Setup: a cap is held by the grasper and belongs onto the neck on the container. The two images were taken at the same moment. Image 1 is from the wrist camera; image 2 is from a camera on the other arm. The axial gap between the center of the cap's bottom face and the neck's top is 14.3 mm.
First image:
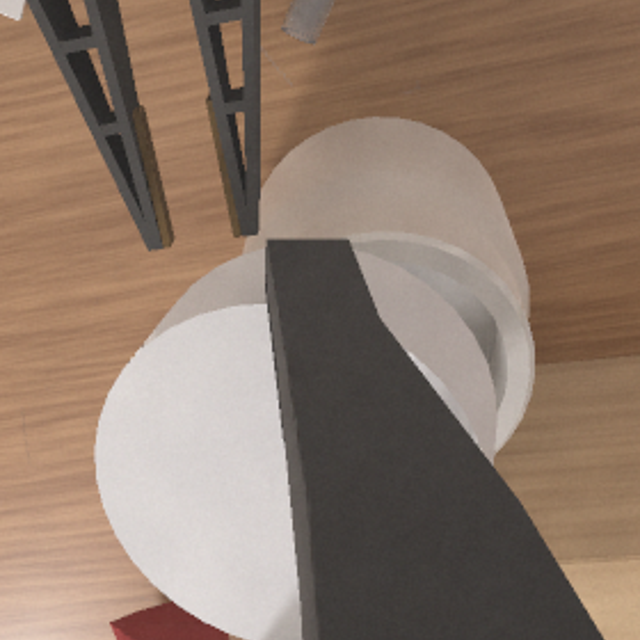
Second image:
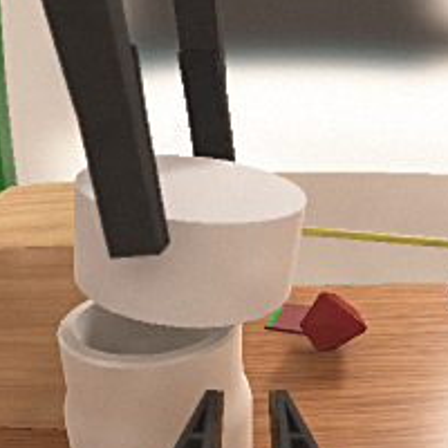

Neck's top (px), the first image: [381, 376]
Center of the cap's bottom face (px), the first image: [314, 412]
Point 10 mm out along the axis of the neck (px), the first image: [382, 403]
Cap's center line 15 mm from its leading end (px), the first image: [297, 455]
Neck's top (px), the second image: [148, 318]
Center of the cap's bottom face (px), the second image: [182, 273]
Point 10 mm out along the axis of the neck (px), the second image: [145, 286]
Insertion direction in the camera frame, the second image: [0.02, 0.89, 0.46]
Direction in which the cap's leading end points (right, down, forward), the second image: [-0.13, 0.86, 0.50]
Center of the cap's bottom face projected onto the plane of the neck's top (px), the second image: [185, 320]
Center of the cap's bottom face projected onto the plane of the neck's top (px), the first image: [317, 373]

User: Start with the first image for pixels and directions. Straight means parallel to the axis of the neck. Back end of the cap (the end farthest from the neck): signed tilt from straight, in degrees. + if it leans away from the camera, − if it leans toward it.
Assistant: -1.5°

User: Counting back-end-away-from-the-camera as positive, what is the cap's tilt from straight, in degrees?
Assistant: -1.5 degrees

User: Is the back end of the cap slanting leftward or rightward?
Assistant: It slants leftward.

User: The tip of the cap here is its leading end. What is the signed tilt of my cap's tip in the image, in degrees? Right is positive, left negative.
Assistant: 8.6°

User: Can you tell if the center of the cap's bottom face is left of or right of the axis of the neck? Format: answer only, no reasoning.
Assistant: Left

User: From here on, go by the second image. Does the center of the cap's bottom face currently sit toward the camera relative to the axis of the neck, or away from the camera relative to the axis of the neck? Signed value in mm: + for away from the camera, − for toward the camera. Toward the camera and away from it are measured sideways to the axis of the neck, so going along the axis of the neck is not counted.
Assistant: -3.9
